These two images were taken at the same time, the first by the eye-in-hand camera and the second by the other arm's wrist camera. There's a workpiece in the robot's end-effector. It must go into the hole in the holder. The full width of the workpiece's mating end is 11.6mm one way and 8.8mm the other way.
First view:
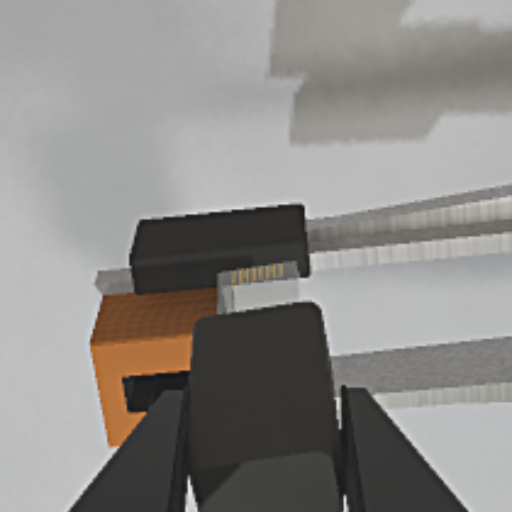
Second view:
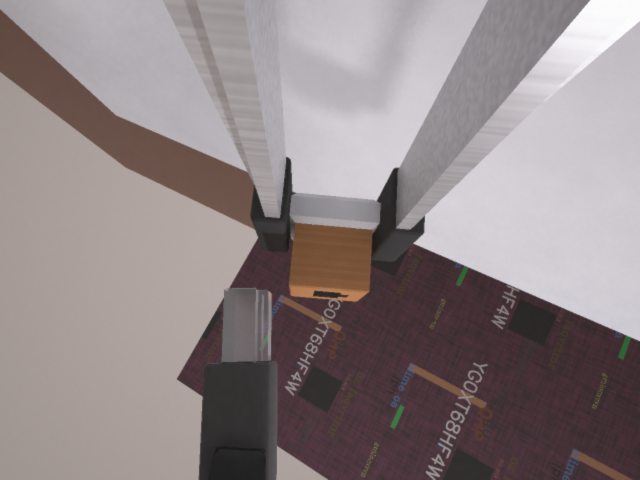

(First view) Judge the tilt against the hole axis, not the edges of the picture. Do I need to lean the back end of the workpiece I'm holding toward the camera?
Yes.

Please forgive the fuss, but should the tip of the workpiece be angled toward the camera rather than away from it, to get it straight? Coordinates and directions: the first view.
No

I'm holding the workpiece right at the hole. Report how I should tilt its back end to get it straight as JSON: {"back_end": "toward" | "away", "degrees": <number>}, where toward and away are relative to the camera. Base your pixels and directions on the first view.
{"back_end": "toward", "degrees": 6}

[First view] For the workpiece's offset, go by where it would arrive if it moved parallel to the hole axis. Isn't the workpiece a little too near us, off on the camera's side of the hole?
Yes

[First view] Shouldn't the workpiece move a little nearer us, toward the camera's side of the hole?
No

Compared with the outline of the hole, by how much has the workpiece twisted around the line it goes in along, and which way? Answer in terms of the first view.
Anticlockwise, 4°.

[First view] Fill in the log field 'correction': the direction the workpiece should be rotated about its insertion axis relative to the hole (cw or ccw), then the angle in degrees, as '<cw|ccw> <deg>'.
cw 4

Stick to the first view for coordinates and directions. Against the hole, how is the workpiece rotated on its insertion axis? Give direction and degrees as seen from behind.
Anticlockwise 4°

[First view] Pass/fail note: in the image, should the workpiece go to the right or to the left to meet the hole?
To the left

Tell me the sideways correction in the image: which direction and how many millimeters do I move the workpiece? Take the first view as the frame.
Left, 14 mm

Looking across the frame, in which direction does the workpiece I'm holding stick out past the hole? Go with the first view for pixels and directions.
To the right.
